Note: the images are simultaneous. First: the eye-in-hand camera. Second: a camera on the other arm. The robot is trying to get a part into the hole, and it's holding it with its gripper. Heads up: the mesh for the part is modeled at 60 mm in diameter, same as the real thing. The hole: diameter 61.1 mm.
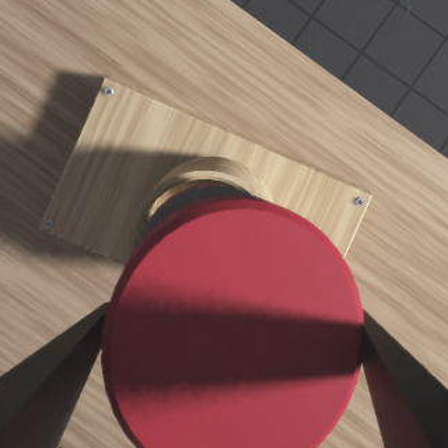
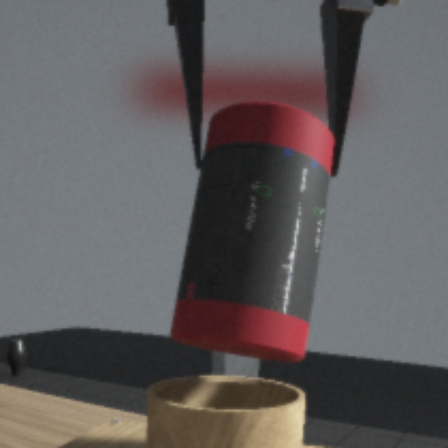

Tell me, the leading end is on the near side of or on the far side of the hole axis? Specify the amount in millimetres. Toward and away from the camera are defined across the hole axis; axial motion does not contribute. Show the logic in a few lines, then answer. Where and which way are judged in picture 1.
Picture 1: leading end at (208, 255), hole at (204, 245)
Picture 2: leading end at (236, 350), hole at (226, 391)
Let g be the gap along the axis, d the offset away from picture 1's camera, and s the offset to the right in picture 1
s ≈ 3.3 mm
In picture 1 it looks 3.2 mm out along the axis: 0.36 g + 0.93 d - 0.02 s = 3.2
In picture 2 it looks 18.0 mm out along the axis: 0.98 g - 0.22 d - 0.04 s = 18.0
Solving: g = 17.7 mm, d = -3.4 mm
Answer: 3.4 mm to the near side

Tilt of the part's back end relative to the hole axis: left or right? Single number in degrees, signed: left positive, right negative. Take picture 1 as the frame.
-6

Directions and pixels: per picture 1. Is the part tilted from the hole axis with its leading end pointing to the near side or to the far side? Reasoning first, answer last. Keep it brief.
Leading end at (208, 255)
50 mm back along its center line: (218, 281)
If it were straight, that would be at (193, 313)
The difference has a component of 35.4 px to the near side
At about 3.0 px/mm, that's 35.4 / 3.0 = 11.8 mm
Its back end leans asin(11.8 / 50) = 14° that way, so its leading end points to the far side
Answer: Far side

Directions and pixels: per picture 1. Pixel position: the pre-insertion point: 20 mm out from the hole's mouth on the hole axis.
(198, 262)

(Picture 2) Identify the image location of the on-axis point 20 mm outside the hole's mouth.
(227, 346)

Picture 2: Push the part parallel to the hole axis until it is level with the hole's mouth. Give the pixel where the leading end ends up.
(234, 390)

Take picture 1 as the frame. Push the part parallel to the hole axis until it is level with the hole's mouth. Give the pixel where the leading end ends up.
(212, 240)

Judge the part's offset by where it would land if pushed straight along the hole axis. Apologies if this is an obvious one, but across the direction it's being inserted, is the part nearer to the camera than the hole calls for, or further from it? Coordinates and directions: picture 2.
further
